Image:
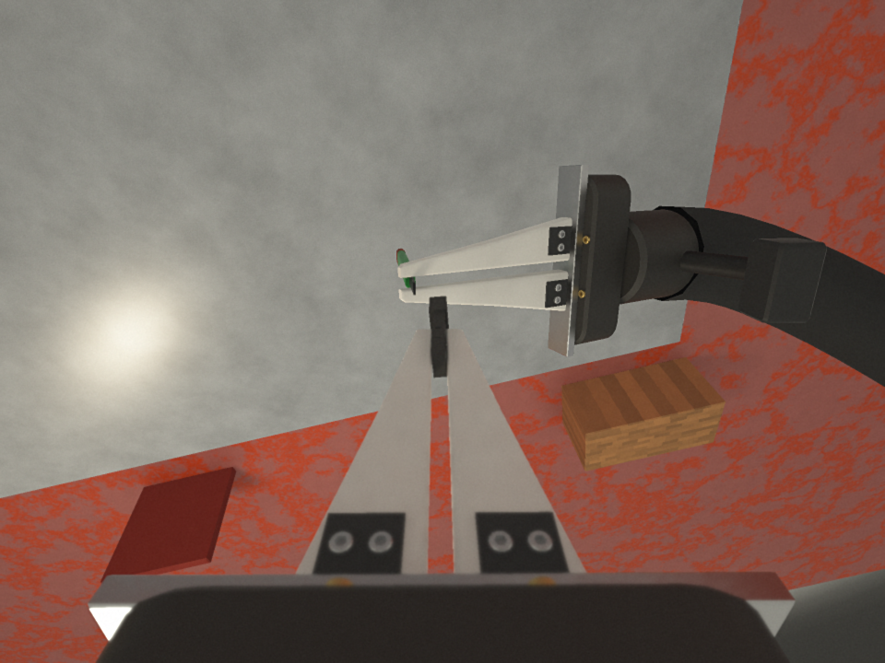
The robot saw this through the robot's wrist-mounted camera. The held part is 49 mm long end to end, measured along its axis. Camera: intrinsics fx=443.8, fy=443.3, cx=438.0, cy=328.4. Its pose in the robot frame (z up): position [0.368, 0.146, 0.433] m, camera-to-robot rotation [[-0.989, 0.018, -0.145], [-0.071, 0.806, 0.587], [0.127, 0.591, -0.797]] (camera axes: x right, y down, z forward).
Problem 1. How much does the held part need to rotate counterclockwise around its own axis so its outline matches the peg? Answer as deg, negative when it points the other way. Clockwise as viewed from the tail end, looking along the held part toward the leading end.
-5
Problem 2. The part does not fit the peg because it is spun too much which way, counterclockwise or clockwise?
counterclockwise
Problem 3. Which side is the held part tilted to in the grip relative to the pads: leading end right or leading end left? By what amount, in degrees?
0 deg
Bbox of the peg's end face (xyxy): [412, 282, 415, 295]
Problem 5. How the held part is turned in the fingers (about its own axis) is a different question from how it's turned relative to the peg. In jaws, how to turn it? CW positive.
+5°
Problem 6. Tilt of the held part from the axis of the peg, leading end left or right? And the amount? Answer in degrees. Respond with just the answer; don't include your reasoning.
Right, 8 deg
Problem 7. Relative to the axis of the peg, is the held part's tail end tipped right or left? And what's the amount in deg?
Left, 8 deg
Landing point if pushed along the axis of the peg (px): (431, 295)
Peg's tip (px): (414, 288)
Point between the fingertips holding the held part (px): (439, 333)
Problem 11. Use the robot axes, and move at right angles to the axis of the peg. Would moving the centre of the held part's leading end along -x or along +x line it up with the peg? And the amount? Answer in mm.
+x, 8.7 mm
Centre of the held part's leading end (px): (439, 309)
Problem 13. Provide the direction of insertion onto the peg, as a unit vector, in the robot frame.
[0.00, 0.32, -0.95]
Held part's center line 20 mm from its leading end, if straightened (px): (445, 322)
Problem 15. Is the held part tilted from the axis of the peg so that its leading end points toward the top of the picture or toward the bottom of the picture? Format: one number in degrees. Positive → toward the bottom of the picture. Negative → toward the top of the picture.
-9
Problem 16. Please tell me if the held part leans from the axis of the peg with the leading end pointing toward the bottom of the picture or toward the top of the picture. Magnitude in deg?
Up, 9 deg
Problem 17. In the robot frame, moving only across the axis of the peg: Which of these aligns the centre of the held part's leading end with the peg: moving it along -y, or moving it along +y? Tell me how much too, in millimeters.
-y, 3.3 mm
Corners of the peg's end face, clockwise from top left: (412, 282), (415, 282), (415, 295), (413, 295)
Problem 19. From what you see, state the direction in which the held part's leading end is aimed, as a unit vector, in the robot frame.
[-0.14, 0.15, -0.98]
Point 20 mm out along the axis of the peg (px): (418, 297)
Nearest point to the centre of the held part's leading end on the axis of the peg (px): (420, 302)
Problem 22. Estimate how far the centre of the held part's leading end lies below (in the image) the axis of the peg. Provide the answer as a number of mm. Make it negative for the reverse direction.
3.8
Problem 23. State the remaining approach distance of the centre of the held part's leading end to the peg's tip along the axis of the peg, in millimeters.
Hard to tell when looking along the axis: roughly 11 to 35 mm. A side view would help.
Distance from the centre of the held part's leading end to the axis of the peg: 9.4 mm
